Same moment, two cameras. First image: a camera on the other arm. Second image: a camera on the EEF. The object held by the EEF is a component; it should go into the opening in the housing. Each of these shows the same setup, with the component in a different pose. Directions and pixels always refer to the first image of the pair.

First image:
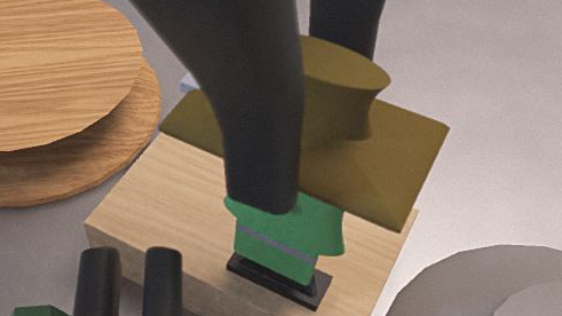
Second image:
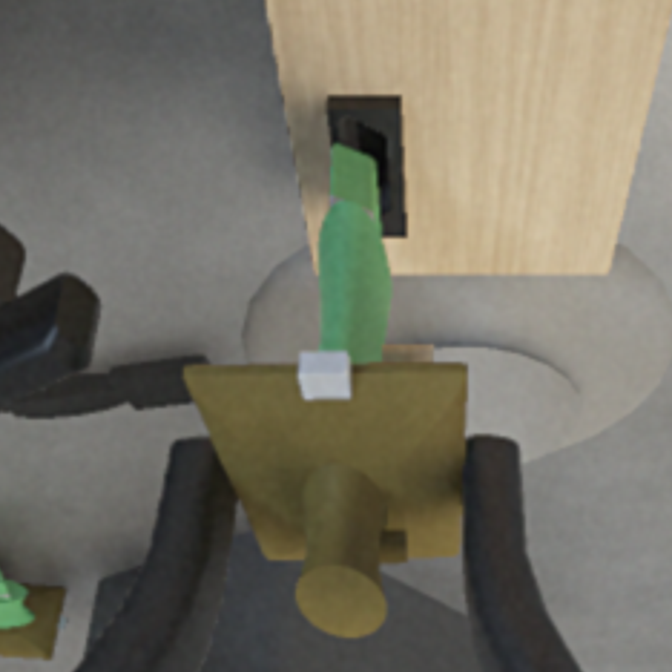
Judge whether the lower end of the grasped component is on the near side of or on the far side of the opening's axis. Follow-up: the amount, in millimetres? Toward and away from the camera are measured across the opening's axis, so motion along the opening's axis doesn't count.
1.0 mm to the near side
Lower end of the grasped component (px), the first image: [274, 260]

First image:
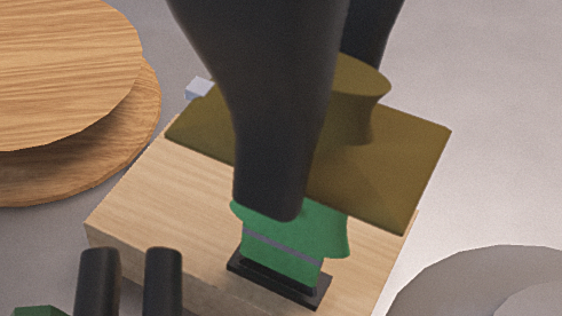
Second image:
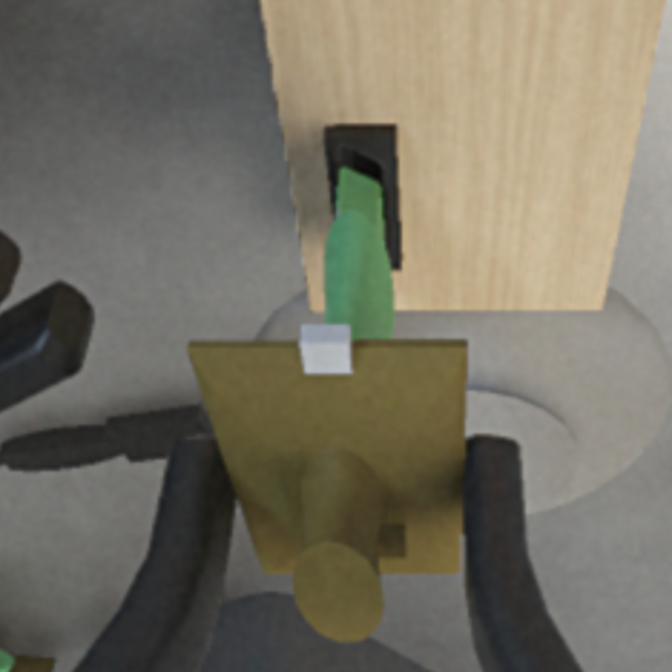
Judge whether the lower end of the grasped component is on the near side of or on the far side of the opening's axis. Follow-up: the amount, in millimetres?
0.0 mm
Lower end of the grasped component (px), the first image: [280, 263]

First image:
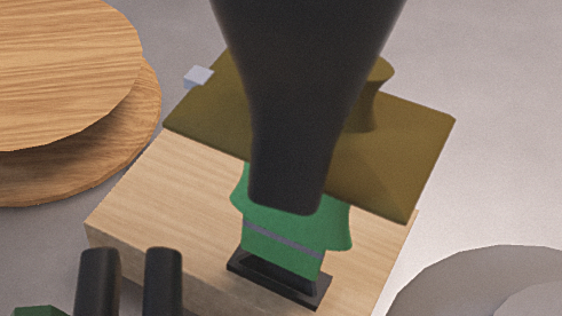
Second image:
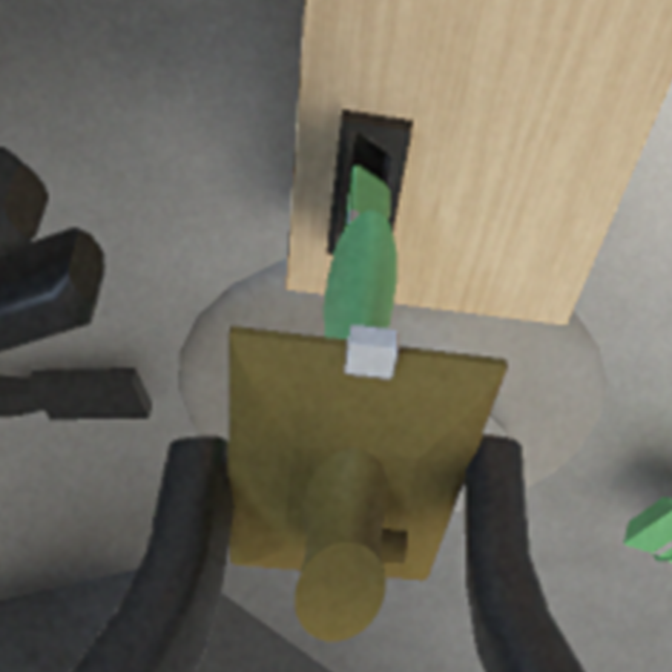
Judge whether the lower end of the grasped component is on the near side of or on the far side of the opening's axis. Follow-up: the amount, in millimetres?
0.1 mm to the far side
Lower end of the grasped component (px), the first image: [281, 257]

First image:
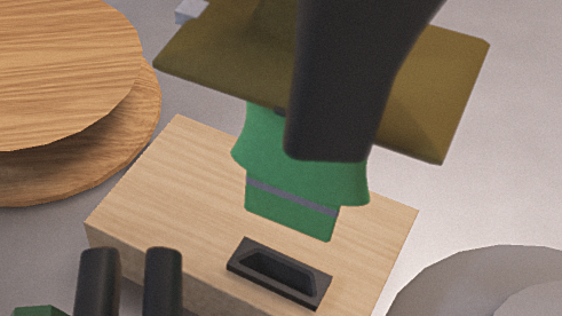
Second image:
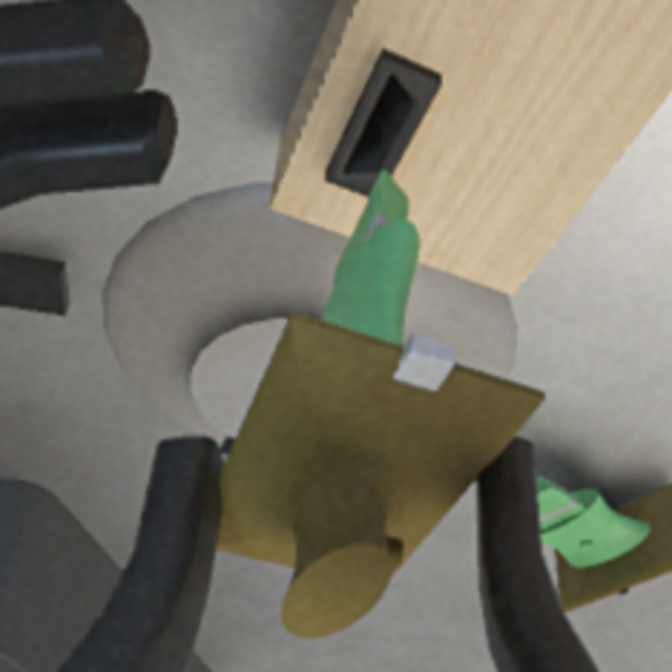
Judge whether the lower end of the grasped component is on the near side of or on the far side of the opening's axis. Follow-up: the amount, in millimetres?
0.0 mm
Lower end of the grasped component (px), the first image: [289, 218]
